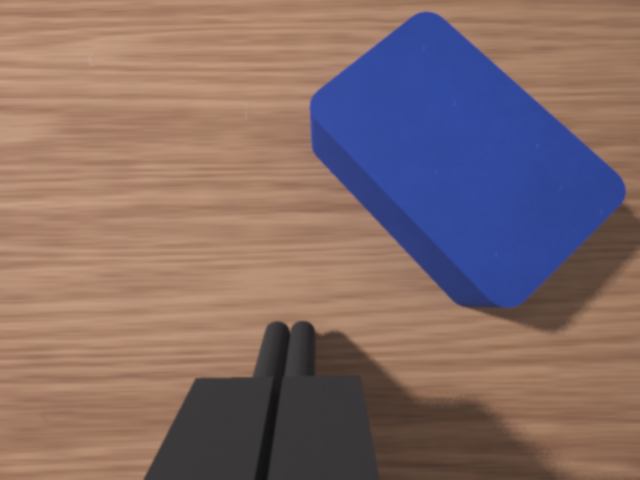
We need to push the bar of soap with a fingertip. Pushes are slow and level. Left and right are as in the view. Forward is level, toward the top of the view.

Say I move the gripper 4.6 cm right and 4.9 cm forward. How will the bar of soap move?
It slides along with almost no turn.

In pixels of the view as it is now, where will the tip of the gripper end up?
(416, 202)
